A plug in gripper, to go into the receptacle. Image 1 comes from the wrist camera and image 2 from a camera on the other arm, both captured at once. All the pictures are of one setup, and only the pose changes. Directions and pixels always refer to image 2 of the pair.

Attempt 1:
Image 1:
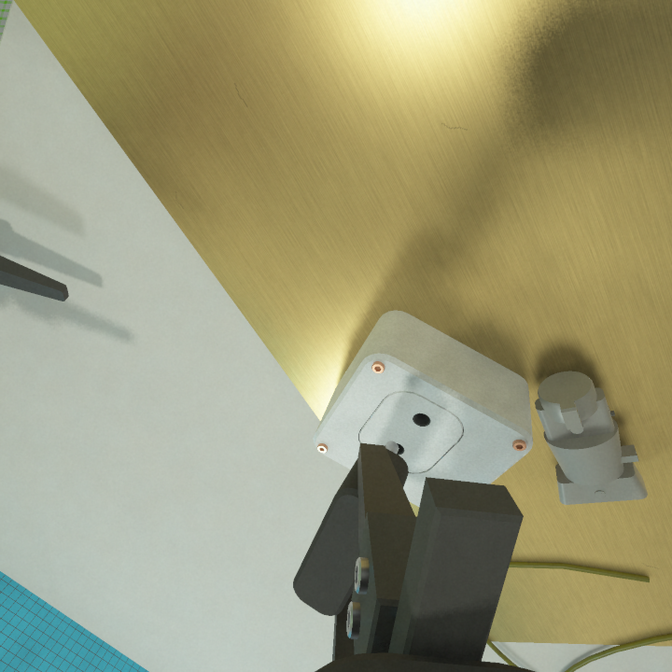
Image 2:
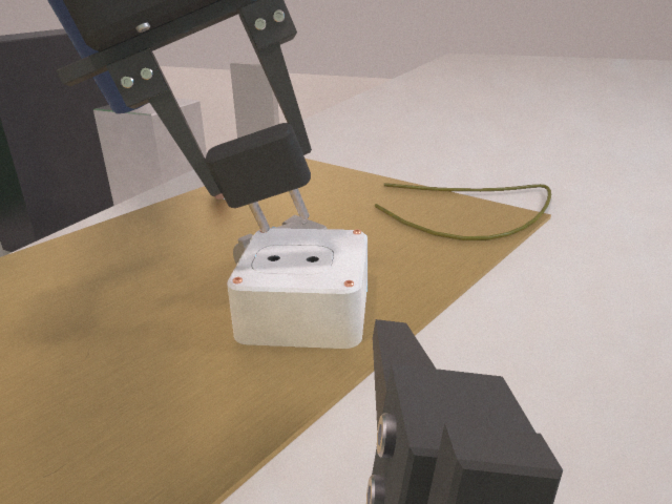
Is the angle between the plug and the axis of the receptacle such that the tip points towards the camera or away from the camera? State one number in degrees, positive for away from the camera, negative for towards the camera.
8.3

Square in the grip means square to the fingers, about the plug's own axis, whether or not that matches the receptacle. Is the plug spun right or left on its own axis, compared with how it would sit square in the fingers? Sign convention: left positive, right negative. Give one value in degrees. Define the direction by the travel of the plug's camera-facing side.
14.9

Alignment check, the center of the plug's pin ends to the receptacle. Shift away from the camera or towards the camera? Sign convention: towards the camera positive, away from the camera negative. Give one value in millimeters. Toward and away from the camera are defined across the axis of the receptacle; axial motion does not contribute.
-6.8

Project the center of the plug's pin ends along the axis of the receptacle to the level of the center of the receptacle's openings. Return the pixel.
[288, 265]

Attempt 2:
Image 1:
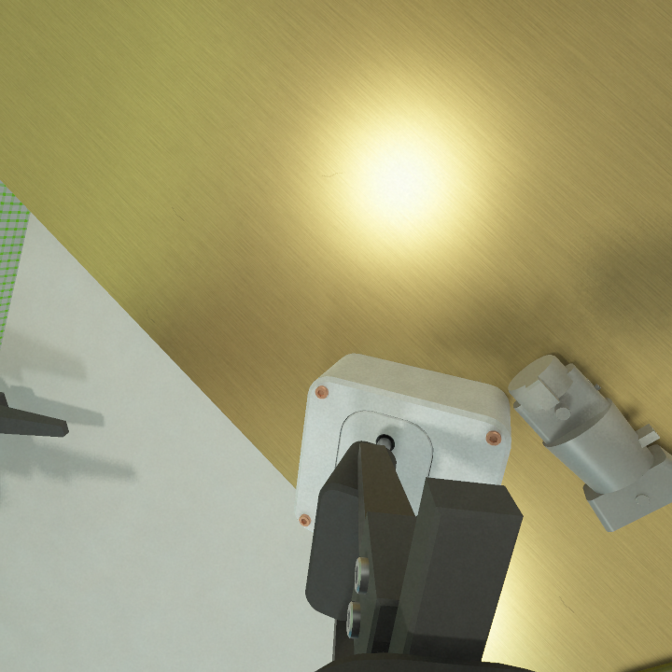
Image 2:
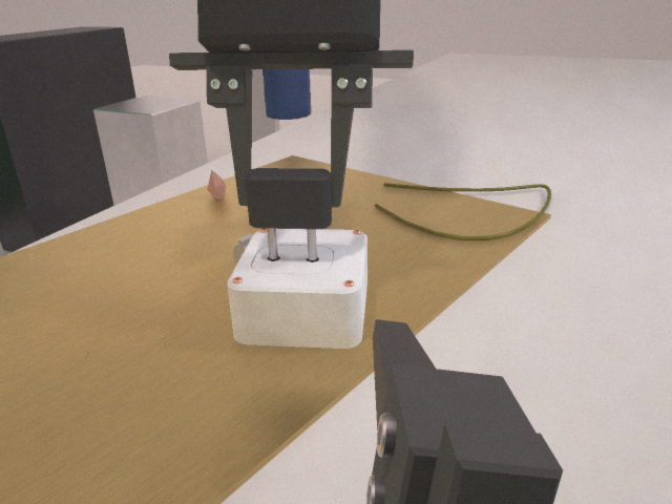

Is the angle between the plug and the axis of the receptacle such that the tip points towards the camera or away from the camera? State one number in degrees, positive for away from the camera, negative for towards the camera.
0.0

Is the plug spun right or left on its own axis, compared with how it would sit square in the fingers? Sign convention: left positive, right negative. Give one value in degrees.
0.0

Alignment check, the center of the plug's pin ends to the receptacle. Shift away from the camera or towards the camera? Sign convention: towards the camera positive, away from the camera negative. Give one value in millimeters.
0.0

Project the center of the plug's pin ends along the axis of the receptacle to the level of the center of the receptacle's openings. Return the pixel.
[293, 258]

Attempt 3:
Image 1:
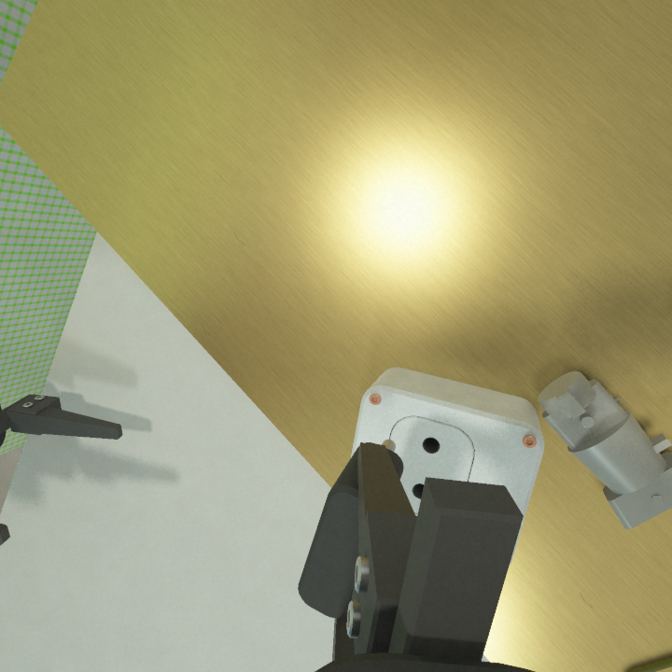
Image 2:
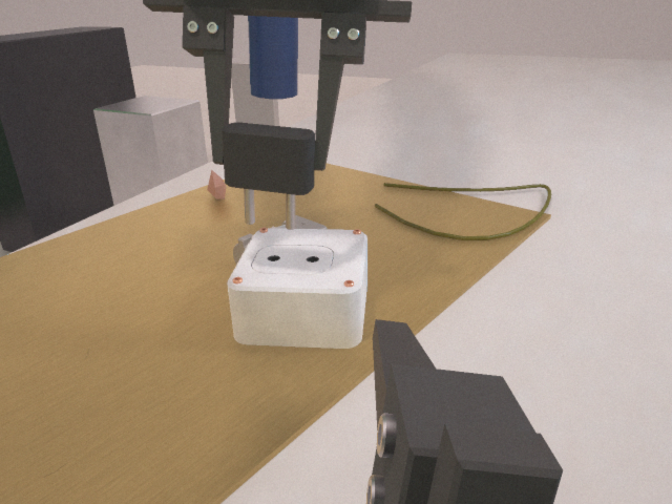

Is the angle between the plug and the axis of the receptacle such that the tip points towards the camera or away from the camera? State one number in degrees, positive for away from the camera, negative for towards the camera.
0.7

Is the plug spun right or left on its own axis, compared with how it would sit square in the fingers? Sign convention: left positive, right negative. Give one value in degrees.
8.6

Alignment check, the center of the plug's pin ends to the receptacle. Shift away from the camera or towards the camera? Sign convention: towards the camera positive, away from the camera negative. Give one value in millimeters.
-11.3

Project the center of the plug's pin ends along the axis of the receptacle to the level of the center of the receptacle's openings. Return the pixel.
[274, 271]

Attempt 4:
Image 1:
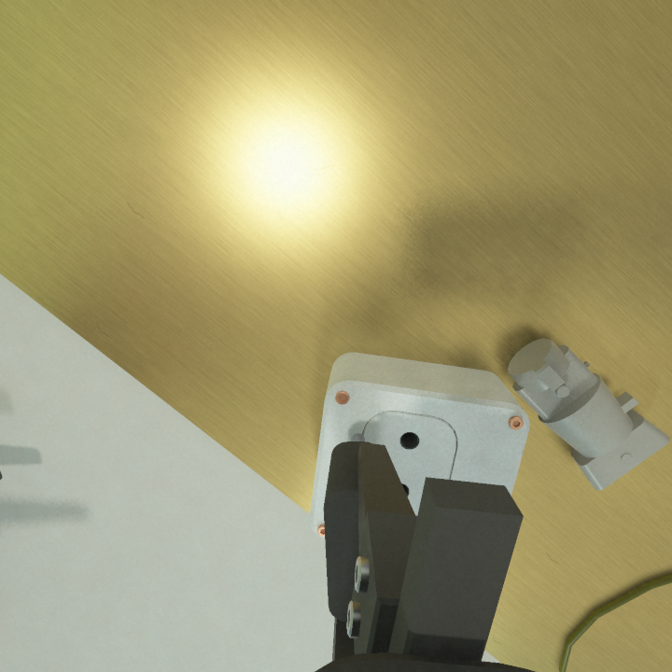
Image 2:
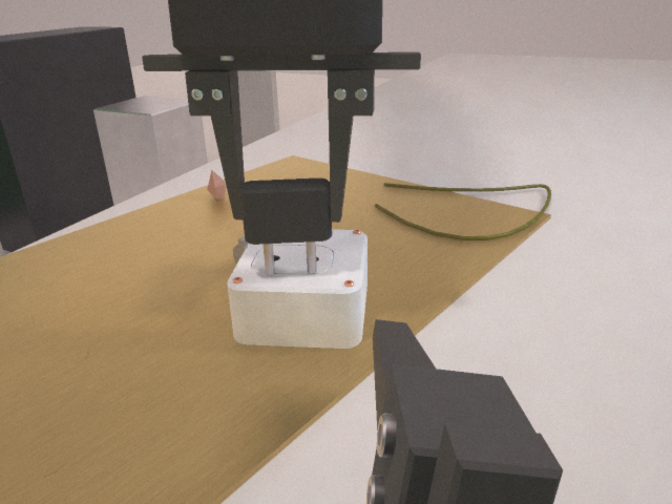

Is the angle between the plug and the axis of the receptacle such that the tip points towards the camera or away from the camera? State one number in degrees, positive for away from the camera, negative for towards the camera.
0.0

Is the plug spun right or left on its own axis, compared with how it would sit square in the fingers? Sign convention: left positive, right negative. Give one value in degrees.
-9.5

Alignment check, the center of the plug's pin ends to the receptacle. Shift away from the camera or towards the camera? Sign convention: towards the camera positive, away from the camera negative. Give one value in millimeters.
-14.9

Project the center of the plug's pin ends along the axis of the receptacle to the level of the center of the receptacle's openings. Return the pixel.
[291, 273]
